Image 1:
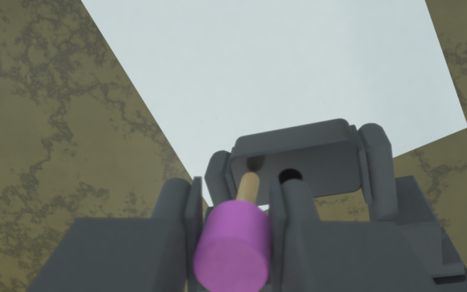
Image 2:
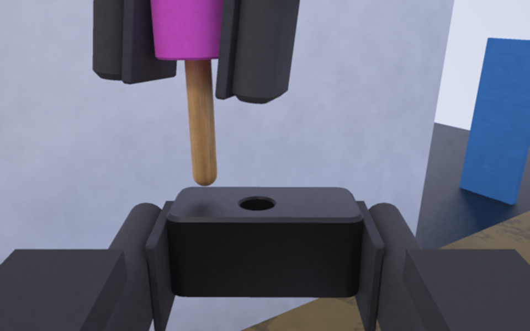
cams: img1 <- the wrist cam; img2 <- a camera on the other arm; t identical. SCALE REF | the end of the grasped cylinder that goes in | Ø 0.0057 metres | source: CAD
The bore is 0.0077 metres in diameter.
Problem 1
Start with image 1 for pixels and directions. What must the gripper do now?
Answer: Shift the grasped cylinder 12.8 mm right and 1.0 mm away from the camera. Then guide it straight in.
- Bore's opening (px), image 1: [290, 180]
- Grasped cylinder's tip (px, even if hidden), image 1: [251, 177]
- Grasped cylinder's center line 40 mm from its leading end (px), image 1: [233, 255]
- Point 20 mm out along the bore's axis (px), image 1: [290, 212]
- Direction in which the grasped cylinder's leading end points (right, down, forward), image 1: [0.15, -0.39, 0.91]
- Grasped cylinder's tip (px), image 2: [205, 185]
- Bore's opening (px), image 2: [257, 203]
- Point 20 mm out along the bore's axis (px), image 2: [256, 114]
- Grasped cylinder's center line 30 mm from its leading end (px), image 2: [197, 51]
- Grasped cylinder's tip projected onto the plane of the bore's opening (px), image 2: [206, 195]
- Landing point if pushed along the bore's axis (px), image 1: [251, 173]
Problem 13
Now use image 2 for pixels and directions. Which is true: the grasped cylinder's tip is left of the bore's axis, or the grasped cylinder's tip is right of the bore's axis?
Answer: Left
